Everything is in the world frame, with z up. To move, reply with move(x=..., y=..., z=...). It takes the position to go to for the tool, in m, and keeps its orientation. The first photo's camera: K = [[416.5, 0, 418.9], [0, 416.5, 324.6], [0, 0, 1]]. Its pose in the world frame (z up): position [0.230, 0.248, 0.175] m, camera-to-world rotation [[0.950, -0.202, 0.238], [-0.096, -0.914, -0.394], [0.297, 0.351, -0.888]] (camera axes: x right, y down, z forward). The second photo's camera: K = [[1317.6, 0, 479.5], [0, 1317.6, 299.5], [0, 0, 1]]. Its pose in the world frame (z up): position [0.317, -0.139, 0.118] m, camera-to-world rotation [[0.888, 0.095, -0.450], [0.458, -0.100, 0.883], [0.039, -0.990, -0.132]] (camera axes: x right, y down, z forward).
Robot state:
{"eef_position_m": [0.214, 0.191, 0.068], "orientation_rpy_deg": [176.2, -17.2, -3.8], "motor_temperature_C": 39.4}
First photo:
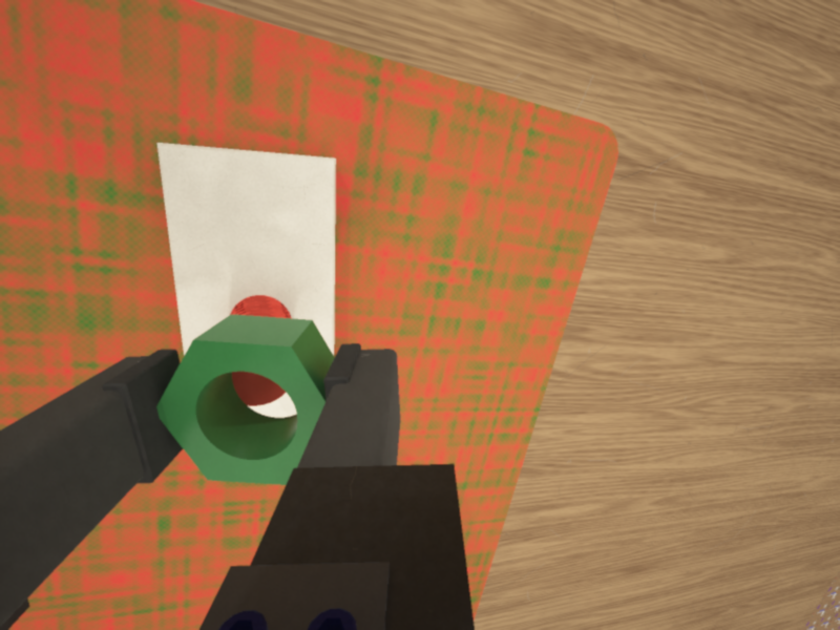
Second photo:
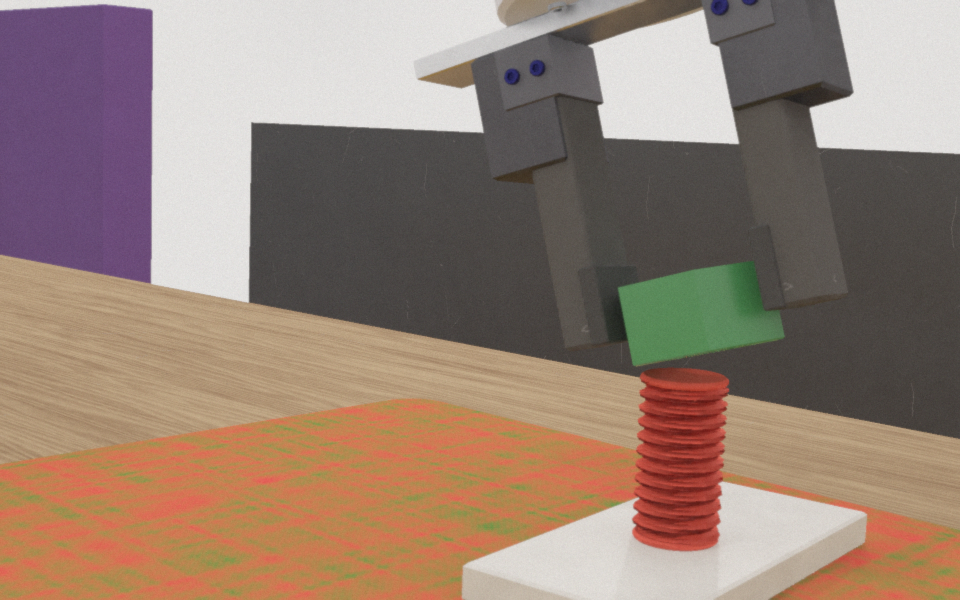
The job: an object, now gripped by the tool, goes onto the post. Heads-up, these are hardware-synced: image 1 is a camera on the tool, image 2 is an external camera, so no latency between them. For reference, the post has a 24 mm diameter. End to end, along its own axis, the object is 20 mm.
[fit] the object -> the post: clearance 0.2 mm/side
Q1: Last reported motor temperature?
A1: 39.4 C

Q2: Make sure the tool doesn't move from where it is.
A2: move(x=0.214, y=0.191, z=0.068)

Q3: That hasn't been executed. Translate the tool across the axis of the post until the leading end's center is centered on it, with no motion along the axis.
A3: move(x=0.208, y=0.191, z=0.068)
